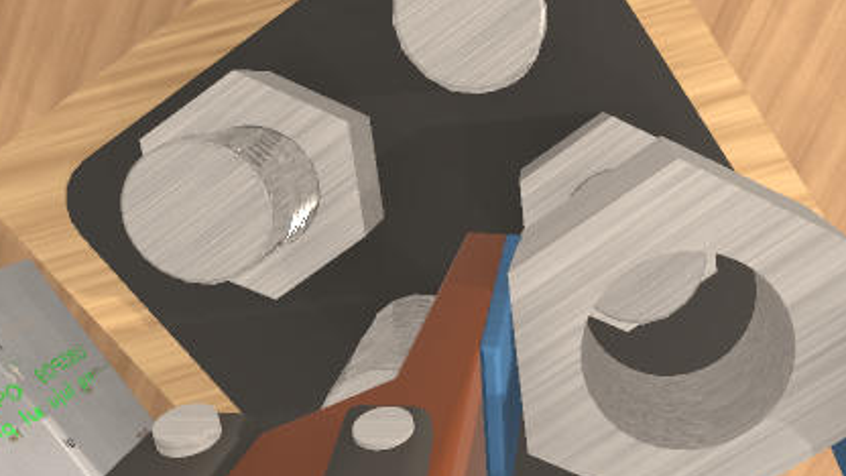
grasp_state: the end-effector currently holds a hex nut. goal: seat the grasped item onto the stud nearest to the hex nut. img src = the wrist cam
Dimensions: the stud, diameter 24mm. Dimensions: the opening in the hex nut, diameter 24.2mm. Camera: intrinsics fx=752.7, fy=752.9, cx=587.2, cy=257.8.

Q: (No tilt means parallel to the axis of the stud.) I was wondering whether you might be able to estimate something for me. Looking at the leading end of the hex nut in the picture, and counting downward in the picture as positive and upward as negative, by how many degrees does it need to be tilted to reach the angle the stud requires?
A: +2.5°
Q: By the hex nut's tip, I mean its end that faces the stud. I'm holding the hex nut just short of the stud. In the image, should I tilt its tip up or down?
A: Down
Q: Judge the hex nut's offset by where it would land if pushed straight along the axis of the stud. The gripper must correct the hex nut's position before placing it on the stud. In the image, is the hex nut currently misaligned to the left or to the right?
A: To the right
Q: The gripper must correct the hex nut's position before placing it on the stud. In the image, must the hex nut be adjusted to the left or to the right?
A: To the left
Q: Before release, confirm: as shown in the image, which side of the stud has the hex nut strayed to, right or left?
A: Right
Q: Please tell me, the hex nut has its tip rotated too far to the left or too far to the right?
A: Too far to the right.
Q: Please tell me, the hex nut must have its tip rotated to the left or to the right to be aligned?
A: To the left.
